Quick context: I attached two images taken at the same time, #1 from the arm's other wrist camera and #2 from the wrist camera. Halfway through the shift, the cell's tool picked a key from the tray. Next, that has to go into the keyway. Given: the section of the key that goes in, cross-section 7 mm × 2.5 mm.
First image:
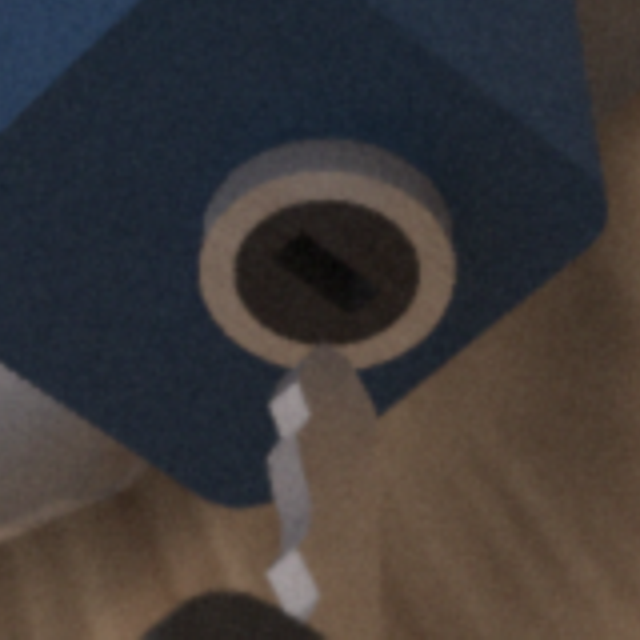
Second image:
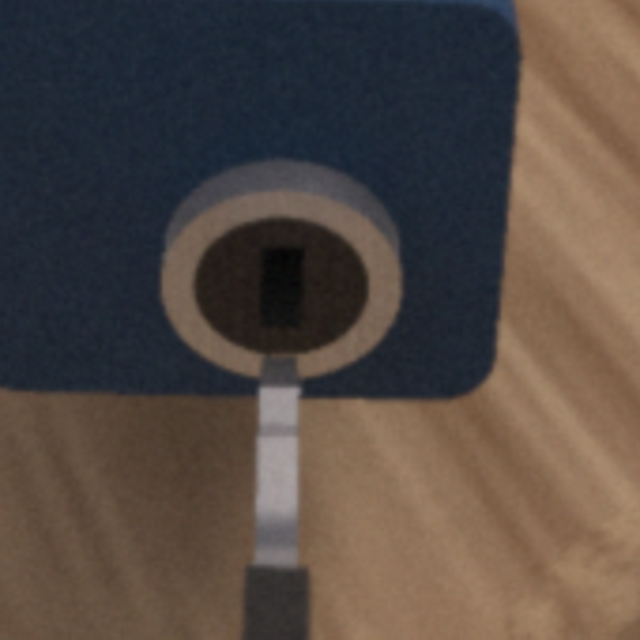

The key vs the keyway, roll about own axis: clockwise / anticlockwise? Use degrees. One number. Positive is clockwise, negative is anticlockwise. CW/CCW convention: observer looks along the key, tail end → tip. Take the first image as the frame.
0
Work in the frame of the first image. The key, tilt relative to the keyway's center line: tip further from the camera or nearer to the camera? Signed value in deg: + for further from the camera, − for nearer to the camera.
0
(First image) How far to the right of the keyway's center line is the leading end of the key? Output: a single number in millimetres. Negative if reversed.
-0.1
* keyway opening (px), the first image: (326, 274)
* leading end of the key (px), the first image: (322, 360)
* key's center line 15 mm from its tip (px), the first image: (321, 543)
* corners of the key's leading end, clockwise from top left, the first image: (297, 363), (323, 341), (347, 357), (321, 379)
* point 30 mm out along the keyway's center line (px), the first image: (317, 636)
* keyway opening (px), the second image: (281, 287)
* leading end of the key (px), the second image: (279, 368)
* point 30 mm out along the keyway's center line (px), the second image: (272, 629)
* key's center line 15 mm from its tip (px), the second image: (276, 543)
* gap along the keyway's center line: 8.5 mm
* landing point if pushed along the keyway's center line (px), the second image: (281, 285)
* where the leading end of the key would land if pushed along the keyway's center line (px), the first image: (324, 272)
